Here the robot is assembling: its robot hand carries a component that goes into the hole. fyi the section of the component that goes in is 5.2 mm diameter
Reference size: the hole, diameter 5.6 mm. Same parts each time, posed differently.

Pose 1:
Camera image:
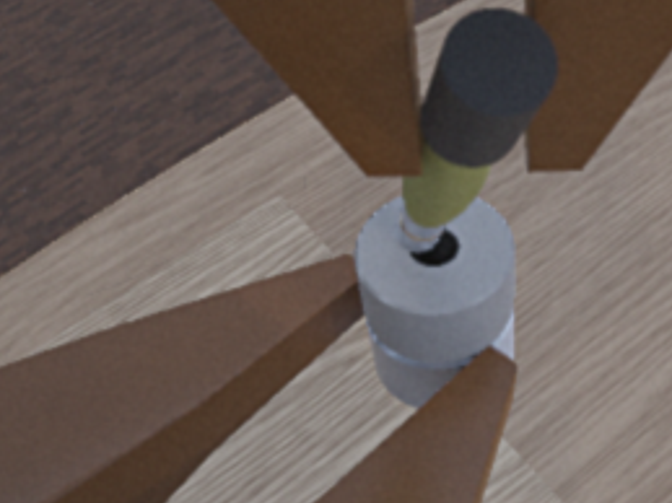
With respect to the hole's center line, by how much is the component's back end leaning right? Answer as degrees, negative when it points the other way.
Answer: 8
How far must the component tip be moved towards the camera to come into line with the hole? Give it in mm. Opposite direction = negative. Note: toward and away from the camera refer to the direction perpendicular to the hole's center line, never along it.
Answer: 2
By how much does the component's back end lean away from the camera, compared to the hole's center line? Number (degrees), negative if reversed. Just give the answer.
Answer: -27
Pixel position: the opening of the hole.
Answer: [434, 246]
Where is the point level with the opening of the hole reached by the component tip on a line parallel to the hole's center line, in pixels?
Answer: [417, 238]
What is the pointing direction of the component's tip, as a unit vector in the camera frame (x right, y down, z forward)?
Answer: [-0.16, 0.10, 0.98]

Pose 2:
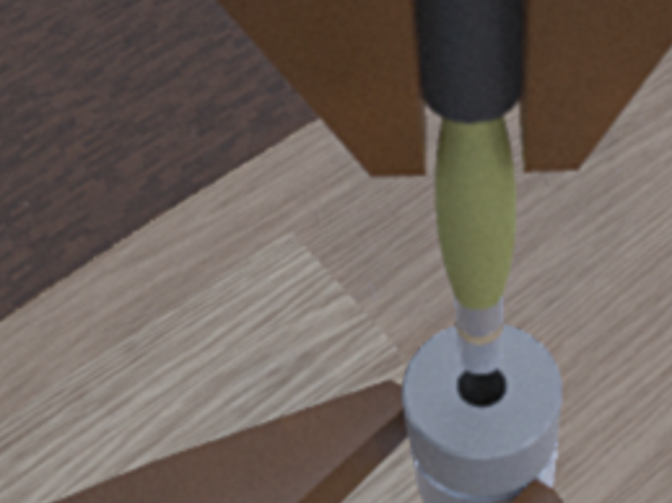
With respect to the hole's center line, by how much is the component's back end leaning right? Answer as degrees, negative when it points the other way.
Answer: 0
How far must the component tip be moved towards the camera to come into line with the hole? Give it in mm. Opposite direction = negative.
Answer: 0
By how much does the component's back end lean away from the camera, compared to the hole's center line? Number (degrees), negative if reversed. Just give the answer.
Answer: 0
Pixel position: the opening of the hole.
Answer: [481, 385]
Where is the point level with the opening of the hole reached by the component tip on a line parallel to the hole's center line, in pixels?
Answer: [481, 385]
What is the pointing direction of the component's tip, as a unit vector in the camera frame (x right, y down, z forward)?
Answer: [0.03, 0.54, 0.84]

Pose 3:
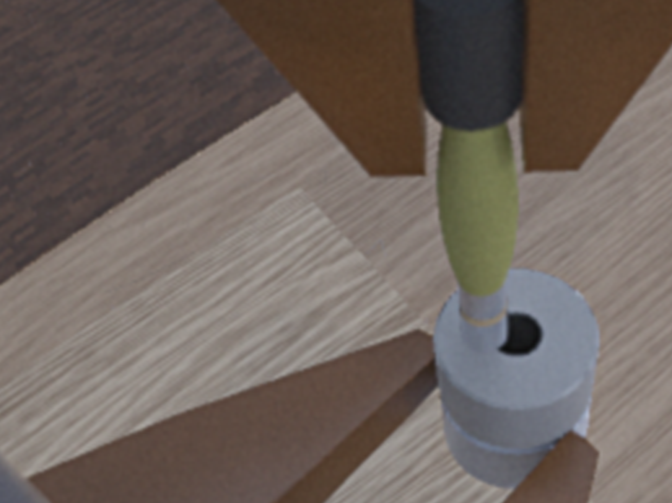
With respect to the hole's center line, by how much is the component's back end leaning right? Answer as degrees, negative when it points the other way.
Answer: 0
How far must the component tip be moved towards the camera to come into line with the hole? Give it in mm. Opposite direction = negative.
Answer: 0
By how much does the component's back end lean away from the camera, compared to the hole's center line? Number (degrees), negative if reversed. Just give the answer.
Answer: -3
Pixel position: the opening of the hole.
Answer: [516, 334]
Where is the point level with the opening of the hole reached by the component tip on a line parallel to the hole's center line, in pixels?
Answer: [484, 334]
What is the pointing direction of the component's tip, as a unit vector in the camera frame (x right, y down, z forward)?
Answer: [0.03, 0.46, 0.89]

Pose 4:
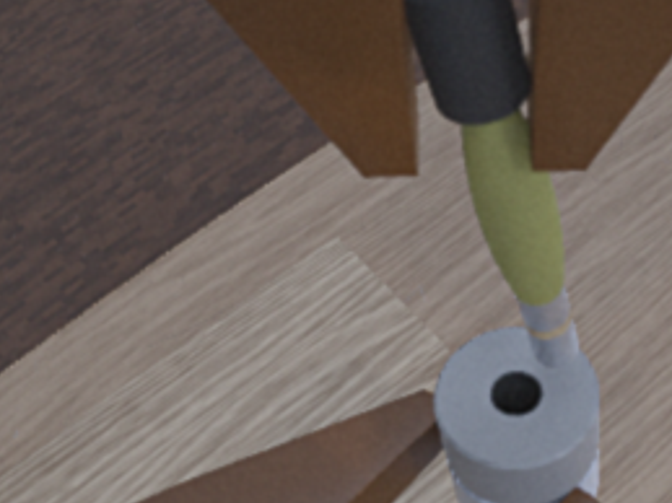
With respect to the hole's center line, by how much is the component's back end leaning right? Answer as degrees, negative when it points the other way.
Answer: -7
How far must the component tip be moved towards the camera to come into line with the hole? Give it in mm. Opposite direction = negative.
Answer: 3
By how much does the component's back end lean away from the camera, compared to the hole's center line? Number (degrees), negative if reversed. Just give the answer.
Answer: 0
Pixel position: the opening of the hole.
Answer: [516, 393]
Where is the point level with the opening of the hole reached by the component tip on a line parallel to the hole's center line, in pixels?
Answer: [557, 366]
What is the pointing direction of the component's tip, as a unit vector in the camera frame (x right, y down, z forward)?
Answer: [0.21, 0.52, 0.83]

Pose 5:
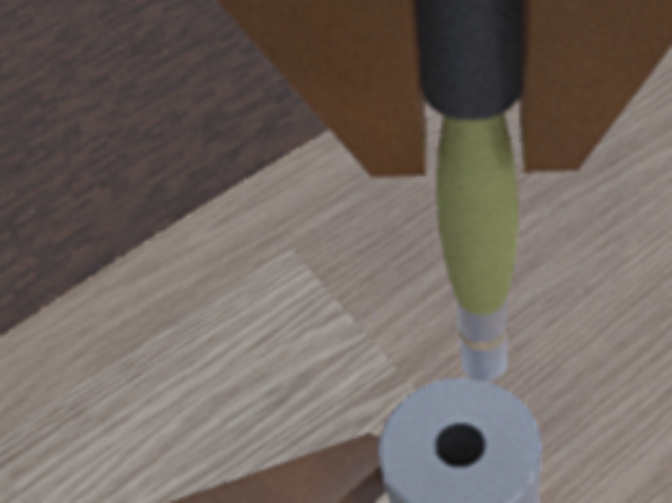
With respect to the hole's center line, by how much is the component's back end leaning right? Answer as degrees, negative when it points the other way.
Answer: 0
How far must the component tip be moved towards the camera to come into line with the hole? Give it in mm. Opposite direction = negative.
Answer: 6
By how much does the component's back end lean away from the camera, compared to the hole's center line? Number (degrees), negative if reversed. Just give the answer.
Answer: 1
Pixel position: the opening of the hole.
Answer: [460, 445]
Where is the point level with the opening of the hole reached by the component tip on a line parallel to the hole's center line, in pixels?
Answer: [485, 401]
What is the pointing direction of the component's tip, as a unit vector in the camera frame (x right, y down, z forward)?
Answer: [0.04, 0.56, 0.83]

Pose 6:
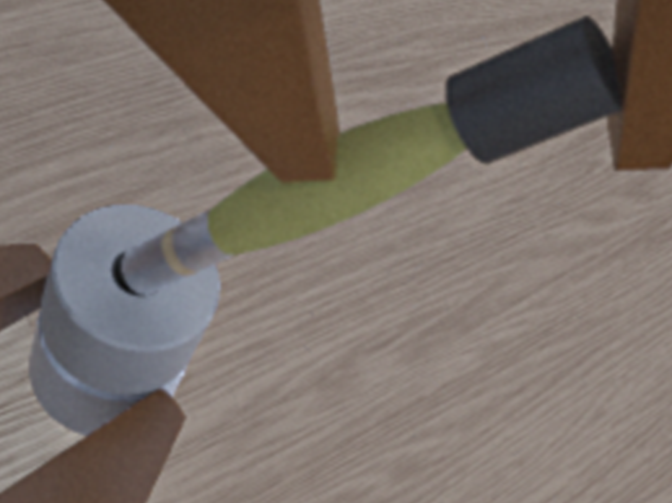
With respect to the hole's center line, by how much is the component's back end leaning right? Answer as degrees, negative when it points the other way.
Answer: 31
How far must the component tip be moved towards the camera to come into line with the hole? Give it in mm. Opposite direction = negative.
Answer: -3
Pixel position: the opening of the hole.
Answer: [137, 272]
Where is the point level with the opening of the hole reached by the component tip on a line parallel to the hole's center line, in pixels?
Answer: [131, 292]
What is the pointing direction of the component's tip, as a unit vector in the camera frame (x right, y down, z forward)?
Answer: [-0.85, 0.28, 0.44]

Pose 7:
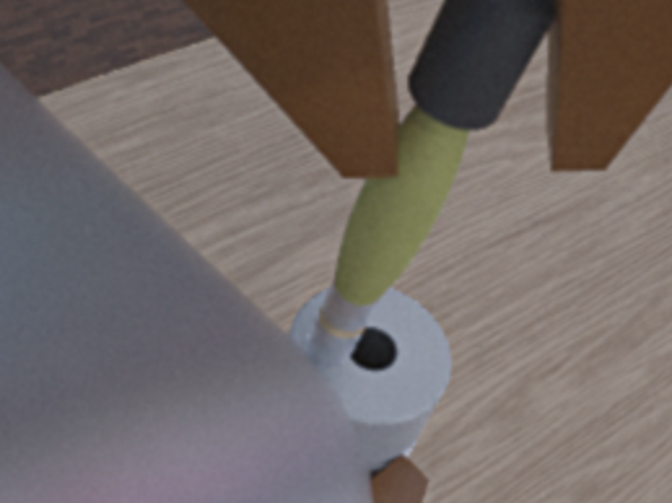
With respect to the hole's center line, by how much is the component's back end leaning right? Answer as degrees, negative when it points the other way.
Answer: 4
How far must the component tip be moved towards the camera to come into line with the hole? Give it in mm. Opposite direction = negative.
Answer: -2
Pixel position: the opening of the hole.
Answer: [371, 348]
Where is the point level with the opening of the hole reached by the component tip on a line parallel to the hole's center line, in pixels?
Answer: [327, 349]
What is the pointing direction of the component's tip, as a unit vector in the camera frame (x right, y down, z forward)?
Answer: [-0.36, 0.51, 0.78]

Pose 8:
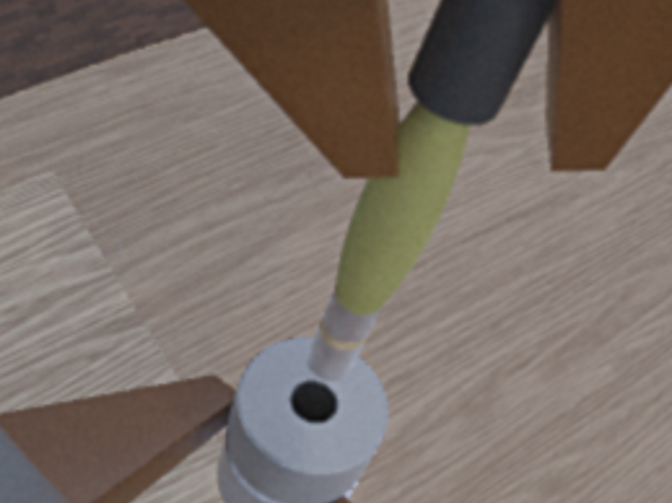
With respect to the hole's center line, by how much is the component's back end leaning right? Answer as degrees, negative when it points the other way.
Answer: 1
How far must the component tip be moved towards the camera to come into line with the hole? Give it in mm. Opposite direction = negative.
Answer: -2
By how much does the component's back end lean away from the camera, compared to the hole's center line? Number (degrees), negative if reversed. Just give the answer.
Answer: 5
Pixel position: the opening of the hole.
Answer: [314, 401]
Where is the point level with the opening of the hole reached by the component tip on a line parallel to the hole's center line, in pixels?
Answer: [306, 416]
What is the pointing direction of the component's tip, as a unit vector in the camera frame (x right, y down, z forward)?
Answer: [-0.36, 0.56, 0.75]
